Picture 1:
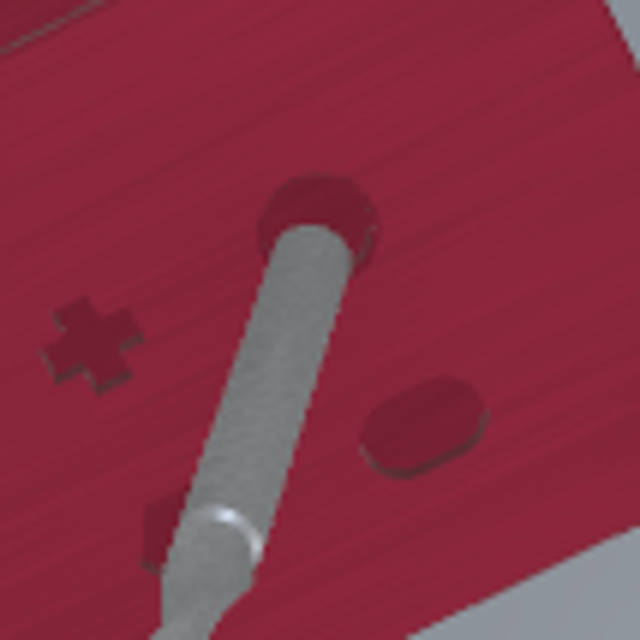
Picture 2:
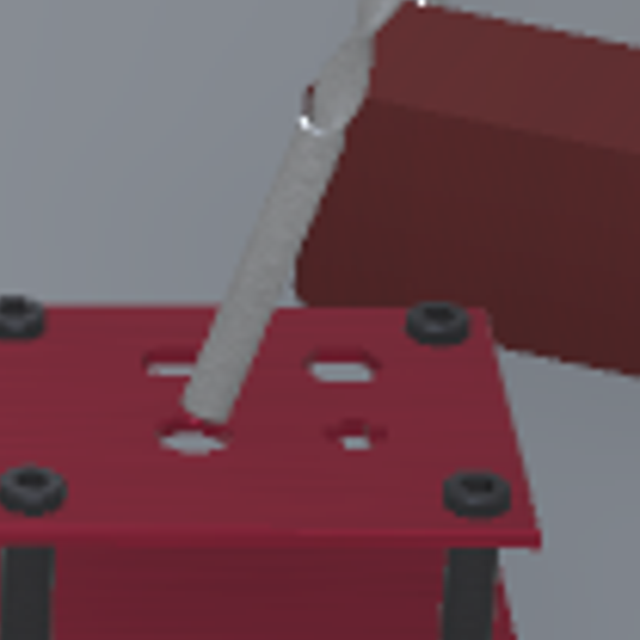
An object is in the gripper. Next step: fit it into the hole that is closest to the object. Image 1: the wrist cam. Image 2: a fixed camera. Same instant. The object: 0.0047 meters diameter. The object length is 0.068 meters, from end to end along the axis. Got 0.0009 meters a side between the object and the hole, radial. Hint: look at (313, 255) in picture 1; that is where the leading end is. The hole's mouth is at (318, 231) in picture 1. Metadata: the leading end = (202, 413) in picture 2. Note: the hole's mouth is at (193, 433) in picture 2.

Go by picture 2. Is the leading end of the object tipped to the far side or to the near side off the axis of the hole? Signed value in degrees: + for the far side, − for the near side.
-8

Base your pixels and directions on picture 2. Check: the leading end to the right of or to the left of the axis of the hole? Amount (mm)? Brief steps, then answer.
Leading end at (202, 413), hole at (193, 433)
Gap along the axis ≈ 1.8 mm
Pushed straight in, it lands at (201, 430)
Its miss has a component of 8.4 px right
Scale that way ≈ 10.63 px/mm
Offset = 8.4 / 10.63 = 0.8 mm
Answer: 0.8 mm right

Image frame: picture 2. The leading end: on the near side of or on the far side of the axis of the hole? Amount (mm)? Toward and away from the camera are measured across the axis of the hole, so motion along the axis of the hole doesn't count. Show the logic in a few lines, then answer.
Picture 2: leading end at (202, 413), hole at (193, 433)
Picture 1: leading end at (313, 255), hole at (318, 231)
Let g be the gap along the axis, d the offset away from picture 2's camera, and s the offset to the right in picture 2
s ≈ 0.8 mm
In picture 2 it looks 1.9 mm out along the axis: 0.88 g + 0.47 d = 1.9
In picture 1 it looks 1.3 mm out along the axis: 0.29 g + 0.95 d + 0.07 s = 1.3
Solving: g = 1.7 mm, d = 0.8 mm
Answer: 0.8 mm to the far side

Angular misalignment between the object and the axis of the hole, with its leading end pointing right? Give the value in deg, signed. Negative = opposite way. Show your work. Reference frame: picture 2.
Leading end at (202, 413)
30 mm back along its center line: (322, 130)
If it were straight, that would be at (218, 125)
The difference has a component of 104.1 px right
At about 10.84 px/mm, that's 104.1 / 10.84 = 9.6 mm
Its tail end leans asin(9.6 / 30) = 19° that way, so its leading end points left
Answer: -19
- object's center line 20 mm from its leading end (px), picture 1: (253, 438)
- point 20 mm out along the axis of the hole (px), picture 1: (351, 332)
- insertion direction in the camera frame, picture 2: [-0.07, 0.88, 0.47]
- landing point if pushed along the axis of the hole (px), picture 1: (310, 246)

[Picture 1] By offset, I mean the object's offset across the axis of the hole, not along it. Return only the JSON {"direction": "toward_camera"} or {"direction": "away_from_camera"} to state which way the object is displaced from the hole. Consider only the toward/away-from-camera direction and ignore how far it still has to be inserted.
{"direction": "away_from_camera"}
